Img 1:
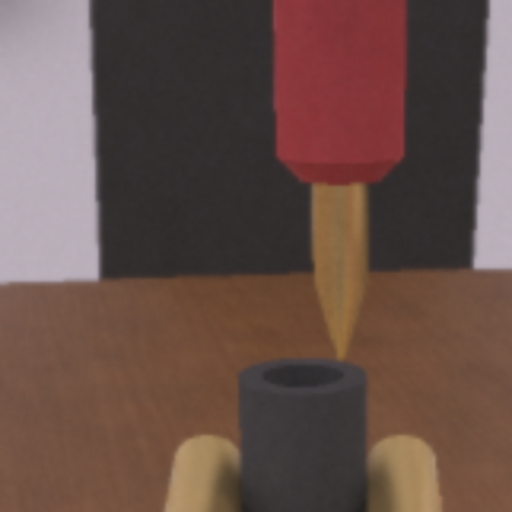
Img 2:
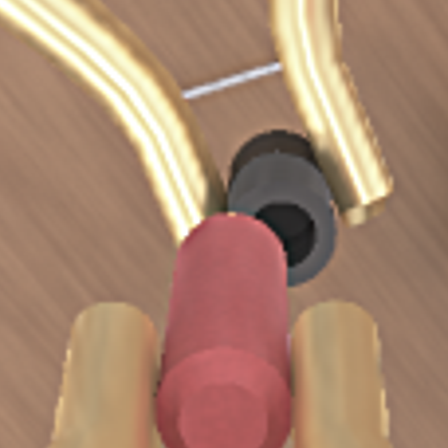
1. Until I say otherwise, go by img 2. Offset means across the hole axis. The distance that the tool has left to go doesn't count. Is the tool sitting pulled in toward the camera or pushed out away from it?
Pulled in toward the camera, 3 mm.

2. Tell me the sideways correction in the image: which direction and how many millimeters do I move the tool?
Right, 5 mm

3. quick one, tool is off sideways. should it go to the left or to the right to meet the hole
to the right
